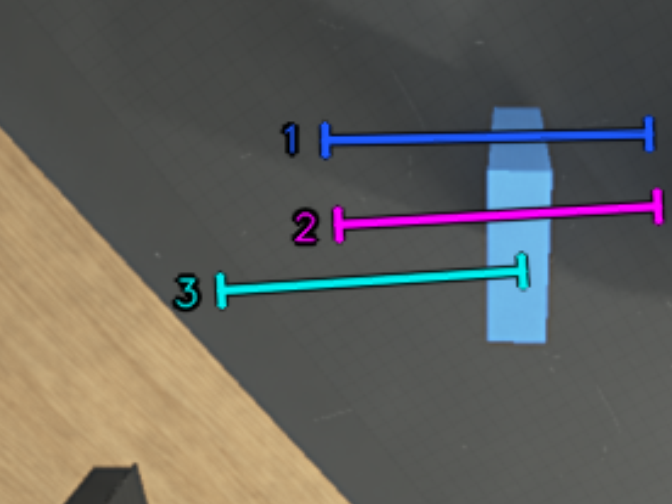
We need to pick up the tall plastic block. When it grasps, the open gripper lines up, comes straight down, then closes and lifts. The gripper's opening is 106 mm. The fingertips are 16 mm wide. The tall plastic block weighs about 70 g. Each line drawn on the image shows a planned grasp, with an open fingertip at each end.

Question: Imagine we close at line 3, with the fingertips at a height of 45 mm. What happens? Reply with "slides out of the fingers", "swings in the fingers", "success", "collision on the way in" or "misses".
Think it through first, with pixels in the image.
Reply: Open fingertips: (221, 290) and (522, 271)
Way in: a finger hits the tall plastic block at (526, 340).
Answer: collision on the way in
